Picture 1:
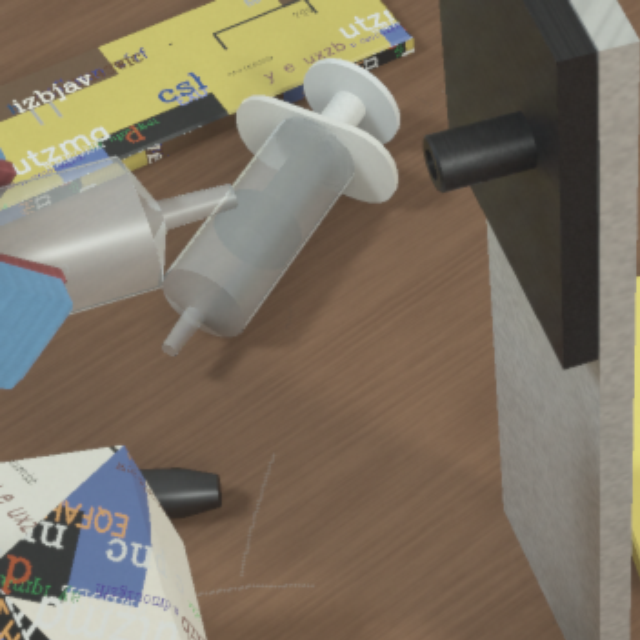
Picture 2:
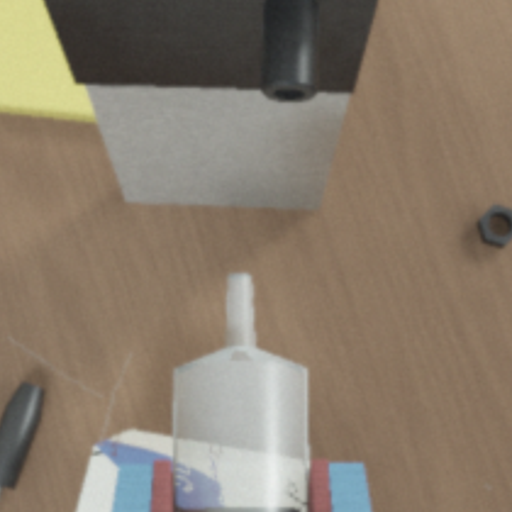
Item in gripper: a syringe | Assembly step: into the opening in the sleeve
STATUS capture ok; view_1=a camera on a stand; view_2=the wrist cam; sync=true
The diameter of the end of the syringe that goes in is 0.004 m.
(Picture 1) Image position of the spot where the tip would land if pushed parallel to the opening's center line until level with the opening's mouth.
(417, 147)
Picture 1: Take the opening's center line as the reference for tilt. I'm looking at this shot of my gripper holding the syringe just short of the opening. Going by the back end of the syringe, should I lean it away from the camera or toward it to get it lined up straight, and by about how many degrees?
Away from the camera, 3°
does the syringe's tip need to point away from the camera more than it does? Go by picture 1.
no
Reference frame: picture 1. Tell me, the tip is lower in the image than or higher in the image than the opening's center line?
higher
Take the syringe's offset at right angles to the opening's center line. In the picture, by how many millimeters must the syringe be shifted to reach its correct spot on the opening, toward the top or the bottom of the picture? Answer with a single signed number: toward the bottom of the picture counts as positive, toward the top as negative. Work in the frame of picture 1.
+3 mm
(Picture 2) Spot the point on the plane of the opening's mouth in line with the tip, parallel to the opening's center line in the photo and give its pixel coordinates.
(246, 98)
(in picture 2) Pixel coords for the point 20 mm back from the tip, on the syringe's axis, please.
(240, 423)
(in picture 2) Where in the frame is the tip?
(239, 276)
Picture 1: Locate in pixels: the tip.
(233, 195)
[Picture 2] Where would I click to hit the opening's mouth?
(289, 94)
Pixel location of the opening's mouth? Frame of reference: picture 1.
(431, 164)
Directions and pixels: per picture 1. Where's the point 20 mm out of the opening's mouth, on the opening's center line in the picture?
(286, 202)
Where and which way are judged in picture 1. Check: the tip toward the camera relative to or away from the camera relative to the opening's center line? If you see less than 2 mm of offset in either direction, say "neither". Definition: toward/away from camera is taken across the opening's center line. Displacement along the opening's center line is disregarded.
away
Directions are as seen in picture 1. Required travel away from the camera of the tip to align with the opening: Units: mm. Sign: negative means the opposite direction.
-6
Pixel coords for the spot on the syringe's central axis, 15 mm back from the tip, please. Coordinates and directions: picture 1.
(122, 226)
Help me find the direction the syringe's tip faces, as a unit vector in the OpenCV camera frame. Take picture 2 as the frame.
[0.00, -0.99, 0.16]
